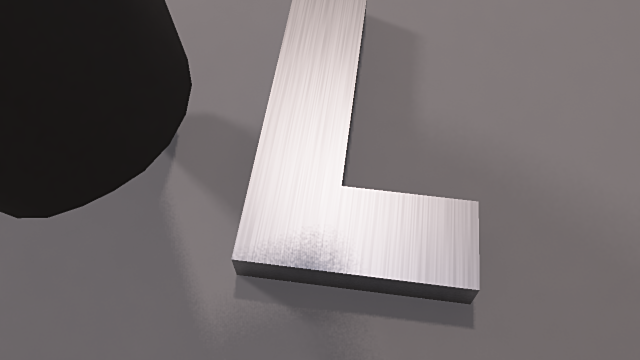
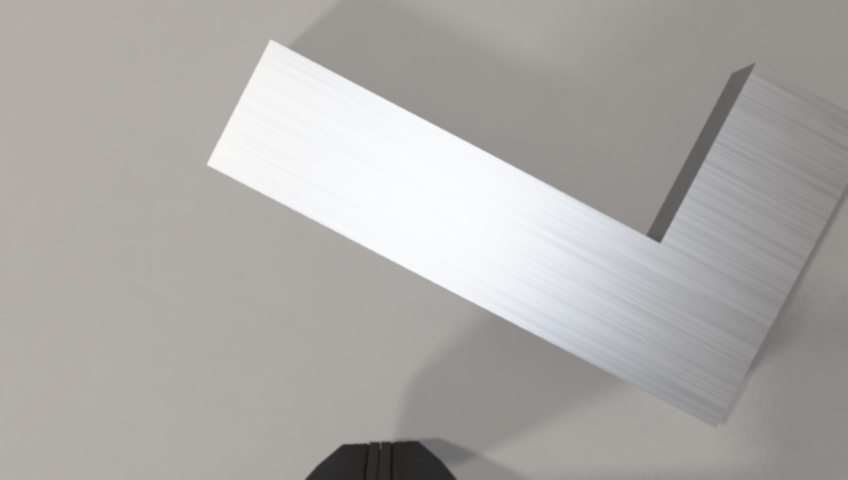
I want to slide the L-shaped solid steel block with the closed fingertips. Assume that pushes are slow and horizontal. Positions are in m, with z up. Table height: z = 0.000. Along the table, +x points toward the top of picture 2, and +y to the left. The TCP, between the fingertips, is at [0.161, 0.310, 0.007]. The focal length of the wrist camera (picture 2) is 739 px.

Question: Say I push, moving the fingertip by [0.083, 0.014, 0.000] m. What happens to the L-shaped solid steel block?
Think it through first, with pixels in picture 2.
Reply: The push goes from [382, 473] to [315, 91].
In picture 2, it goes mostly up.
The center of mass is at [561, 222].
The push's line passes left of the center of mass.
Pushing up, left of the center of mass, turns it clockwise.
Answer: It slides, and turns clockwise by about 25° (seen from above).

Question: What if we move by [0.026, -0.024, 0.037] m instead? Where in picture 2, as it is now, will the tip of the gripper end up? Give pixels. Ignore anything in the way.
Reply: [513, 398]

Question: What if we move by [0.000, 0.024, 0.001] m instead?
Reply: [270, 475]
